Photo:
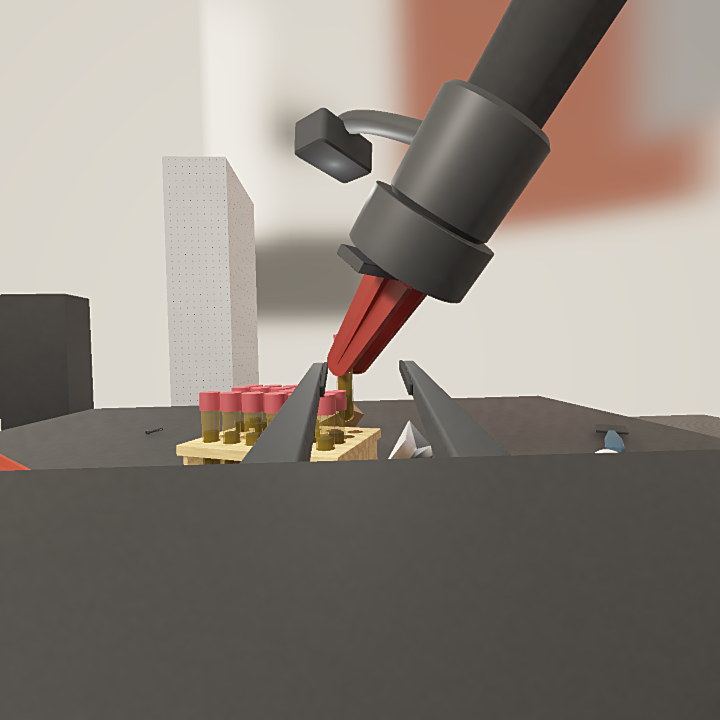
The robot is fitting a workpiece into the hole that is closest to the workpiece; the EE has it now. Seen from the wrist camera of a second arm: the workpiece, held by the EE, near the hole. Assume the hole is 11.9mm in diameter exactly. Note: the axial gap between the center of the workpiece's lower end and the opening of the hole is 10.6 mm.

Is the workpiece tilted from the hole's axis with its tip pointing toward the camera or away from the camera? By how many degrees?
0°

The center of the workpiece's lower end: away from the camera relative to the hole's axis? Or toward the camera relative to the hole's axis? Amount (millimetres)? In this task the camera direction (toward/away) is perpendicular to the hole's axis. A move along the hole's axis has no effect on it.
Hard to tell from this view: somewhere between 5 mm toward and 8 mm away. I'd look again from closer, or from another side.
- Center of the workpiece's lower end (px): (346, 421)
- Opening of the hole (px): (346, 436)
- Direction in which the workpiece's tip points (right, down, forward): [0.03, 1.00, 0.03]
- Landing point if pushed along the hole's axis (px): (346, 436)
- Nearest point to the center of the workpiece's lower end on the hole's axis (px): (346, 421)
